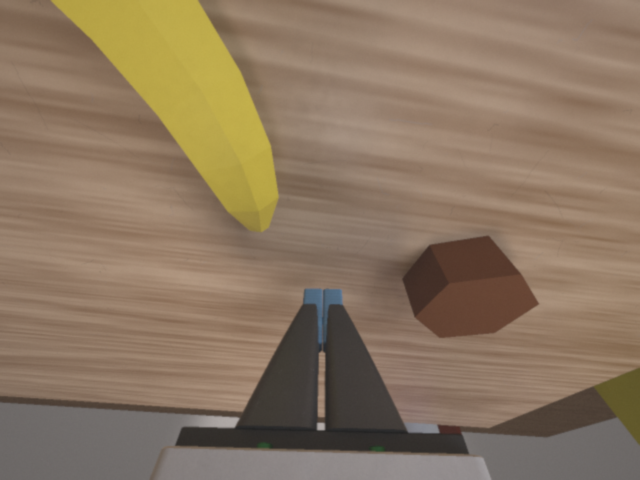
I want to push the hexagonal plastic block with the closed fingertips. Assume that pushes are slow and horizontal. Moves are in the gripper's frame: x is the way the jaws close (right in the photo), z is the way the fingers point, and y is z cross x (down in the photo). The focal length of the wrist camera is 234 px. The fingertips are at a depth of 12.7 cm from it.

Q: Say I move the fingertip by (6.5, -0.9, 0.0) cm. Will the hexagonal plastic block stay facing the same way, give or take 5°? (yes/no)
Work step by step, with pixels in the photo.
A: The push goes from (322, 294) to (449, 285).
In the photo, it goes mostly right.
The center of mass is at (462, 289). Projected to the push's height, it's at (467, 298).
The push's line passes above the center of mass.
Pushing right, above the center of mass, turns it clockwise.
Answer: no
